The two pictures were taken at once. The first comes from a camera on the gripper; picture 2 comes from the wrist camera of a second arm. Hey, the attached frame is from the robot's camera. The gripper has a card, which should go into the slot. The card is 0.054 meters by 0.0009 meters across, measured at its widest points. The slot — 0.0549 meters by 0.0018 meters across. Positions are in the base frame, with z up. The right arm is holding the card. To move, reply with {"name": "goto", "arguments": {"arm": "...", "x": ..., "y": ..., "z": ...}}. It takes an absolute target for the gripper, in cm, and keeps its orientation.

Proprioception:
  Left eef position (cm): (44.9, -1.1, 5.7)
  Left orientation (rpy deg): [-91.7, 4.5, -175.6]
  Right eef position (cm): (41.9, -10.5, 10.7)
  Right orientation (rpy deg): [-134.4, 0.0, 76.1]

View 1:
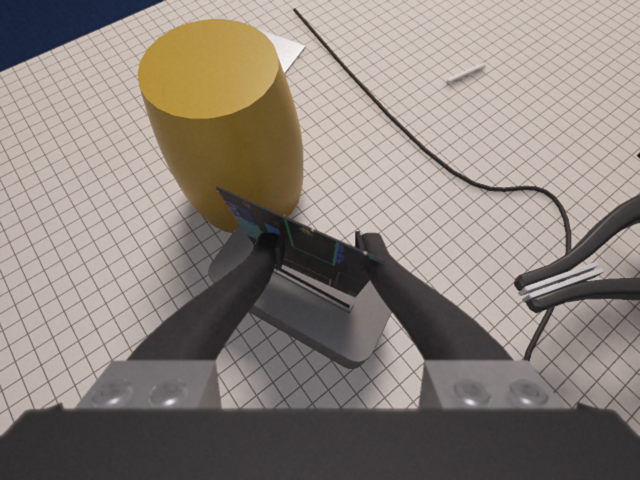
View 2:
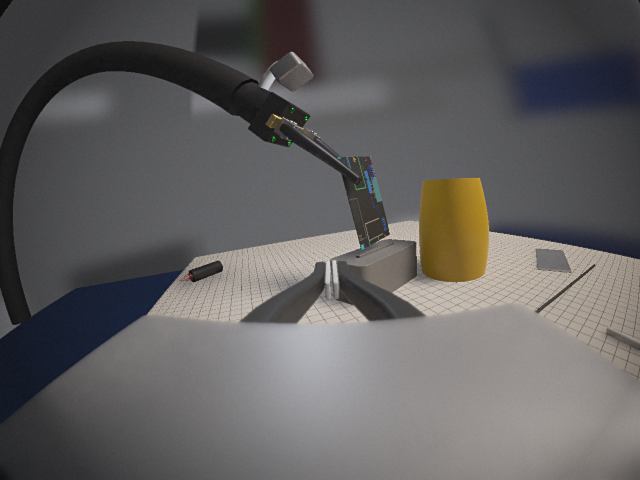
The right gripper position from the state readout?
(41.9, -10.5, 10.7)
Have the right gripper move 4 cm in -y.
{"name": "goto", "arguments": {"arm": "right", "x": 41.9, "y": -14.5, "z": 10.7}}
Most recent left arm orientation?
[-91.7, 4.5, -175.6]
